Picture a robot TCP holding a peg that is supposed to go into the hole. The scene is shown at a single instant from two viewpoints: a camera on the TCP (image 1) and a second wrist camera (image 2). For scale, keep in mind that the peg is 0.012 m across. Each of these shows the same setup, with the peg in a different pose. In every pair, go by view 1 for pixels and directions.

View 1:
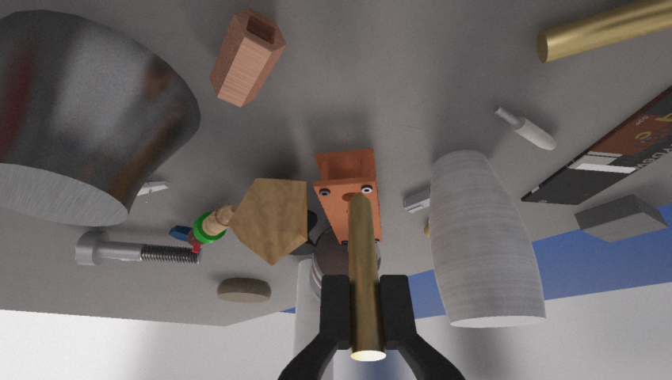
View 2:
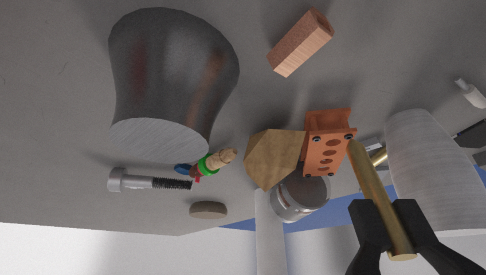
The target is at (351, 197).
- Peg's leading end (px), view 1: (358, 194)

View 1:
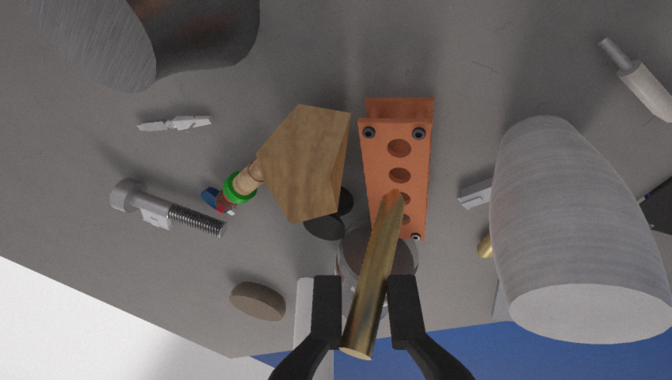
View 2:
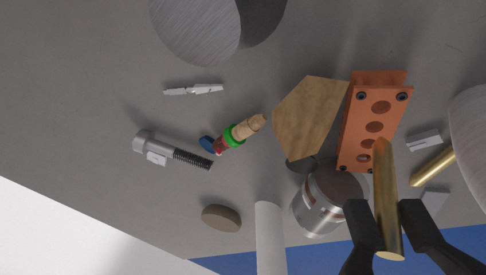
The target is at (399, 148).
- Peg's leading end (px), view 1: (395, 190)
